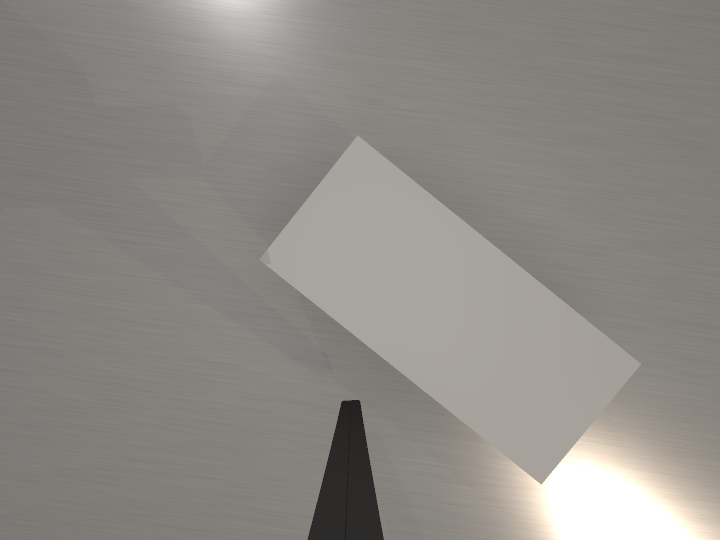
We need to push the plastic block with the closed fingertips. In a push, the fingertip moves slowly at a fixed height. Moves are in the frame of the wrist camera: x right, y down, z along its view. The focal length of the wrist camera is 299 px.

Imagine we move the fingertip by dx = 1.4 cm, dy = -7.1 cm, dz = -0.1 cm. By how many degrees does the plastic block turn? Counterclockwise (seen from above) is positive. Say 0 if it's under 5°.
-34
